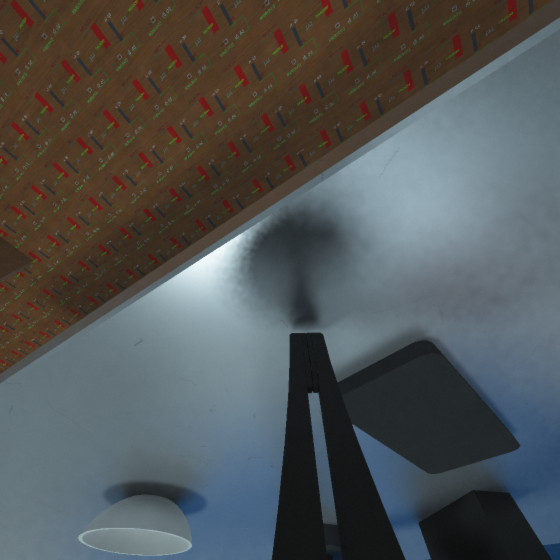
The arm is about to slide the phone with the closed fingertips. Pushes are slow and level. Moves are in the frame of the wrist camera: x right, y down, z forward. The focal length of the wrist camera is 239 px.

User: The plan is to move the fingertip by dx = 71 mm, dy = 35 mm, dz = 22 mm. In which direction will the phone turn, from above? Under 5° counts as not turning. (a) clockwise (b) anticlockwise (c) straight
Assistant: a

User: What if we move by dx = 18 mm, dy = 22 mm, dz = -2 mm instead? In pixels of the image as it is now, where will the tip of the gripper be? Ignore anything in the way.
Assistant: (345, 384)

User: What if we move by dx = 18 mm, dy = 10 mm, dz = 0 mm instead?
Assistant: (344, 357)
